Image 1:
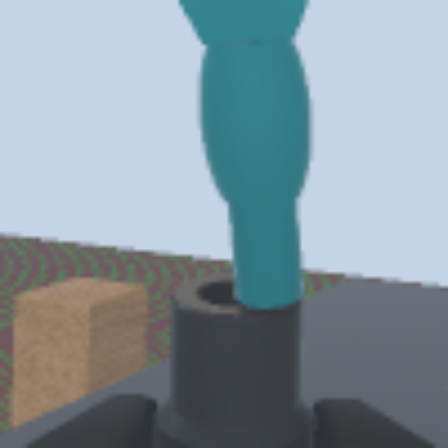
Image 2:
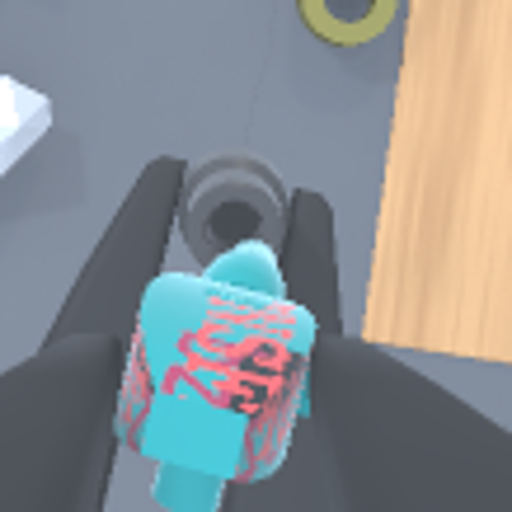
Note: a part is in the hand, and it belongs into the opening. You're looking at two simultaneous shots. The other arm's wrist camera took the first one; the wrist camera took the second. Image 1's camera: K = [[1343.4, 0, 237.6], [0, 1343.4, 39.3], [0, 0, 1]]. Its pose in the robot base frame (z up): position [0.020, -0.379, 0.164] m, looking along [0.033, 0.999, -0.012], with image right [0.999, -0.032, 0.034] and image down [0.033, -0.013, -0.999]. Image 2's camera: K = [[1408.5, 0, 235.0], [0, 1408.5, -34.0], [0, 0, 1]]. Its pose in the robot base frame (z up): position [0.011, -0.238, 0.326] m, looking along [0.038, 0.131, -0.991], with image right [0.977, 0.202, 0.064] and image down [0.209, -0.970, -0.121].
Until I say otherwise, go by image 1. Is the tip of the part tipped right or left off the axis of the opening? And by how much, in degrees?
right, 5 degrees
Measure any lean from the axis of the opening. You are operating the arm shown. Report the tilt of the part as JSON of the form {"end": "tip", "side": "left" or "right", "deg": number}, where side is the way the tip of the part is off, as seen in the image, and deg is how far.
{"end": "tip", "side": "right", "deg": 5}
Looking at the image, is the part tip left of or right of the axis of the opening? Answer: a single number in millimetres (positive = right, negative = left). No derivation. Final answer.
3.3
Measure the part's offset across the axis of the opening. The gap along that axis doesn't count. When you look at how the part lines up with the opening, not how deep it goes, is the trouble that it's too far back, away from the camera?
No
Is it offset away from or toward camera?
Toward
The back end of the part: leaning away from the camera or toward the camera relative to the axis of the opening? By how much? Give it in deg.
toward, 1 degree
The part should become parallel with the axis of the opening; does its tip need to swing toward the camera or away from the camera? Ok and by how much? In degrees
toward, 1 degree
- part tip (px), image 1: [270, 295]
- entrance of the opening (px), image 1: [236, 292]
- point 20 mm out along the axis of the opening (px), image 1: [239, 92]
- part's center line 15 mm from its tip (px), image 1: [257, 143]
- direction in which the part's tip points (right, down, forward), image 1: [0.08, 0.98, 0.17]
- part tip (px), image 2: [251, 264]
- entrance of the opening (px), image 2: [234, 230]
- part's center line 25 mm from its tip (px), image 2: [235, 313]
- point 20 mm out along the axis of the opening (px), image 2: [236, 264]
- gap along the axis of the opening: 1.0 mm
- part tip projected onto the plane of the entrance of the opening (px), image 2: [251, 263]
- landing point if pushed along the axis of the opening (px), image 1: [270, 306]
